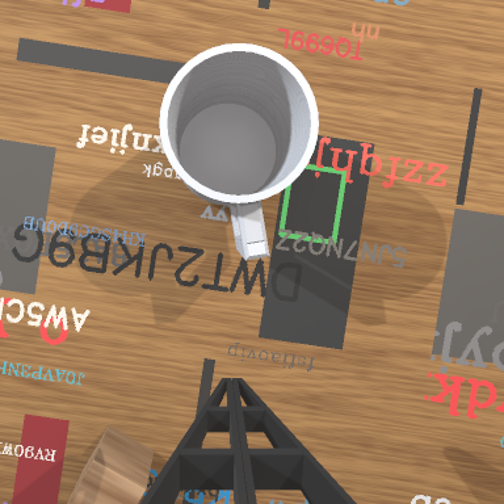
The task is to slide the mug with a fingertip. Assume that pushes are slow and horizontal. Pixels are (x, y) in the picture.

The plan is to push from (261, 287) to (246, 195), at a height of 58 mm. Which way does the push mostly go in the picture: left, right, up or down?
up

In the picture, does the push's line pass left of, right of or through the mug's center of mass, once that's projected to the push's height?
Through it

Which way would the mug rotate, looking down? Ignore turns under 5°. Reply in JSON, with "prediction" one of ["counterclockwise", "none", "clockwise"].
{"prediction": "none"}
